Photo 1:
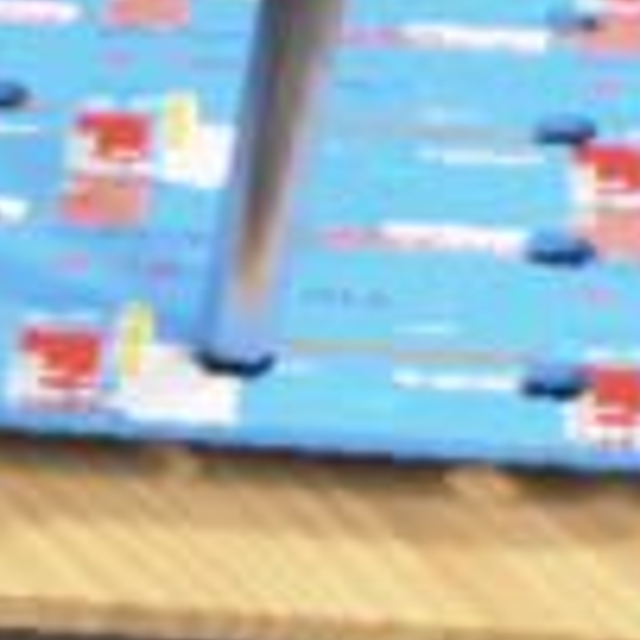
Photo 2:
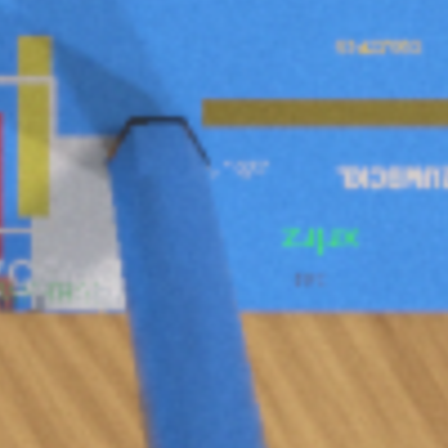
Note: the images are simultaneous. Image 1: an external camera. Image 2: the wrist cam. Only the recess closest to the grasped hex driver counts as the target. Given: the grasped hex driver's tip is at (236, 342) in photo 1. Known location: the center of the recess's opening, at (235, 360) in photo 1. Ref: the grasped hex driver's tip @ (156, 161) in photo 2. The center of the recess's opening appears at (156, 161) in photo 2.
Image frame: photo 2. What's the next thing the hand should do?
Tilt the grasped hex driver's back end 8° to the left and 5° toward the viewer, pivoting on its tip. Move the grasped hex driver 0.6 mm away from the viewer. Then push it straight in.
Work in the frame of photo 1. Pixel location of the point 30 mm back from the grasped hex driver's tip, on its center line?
(286, 84)
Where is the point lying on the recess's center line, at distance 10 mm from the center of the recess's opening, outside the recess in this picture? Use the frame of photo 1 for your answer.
(239, 269)
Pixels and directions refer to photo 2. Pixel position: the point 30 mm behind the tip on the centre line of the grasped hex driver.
(189, 353)
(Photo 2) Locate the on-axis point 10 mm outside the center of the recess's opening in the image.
(151, 206)
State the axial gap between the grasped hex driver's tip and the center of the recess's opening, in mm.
1.7 mm
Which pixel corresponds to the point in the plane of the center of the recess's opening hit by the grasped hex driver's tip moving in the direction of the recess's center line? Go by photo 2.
(157, 154)
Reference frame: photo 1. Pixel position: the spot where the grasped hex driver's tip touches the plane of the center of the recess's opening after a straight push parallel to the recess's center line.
(235, 357)
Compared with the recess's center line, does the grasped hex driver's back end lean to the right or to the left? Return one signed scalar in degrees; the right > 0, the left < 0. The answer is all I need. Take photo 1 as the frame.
7
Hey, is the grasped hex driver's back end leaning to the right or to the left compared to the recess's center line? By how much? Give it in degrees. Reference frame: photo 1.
right, 7°
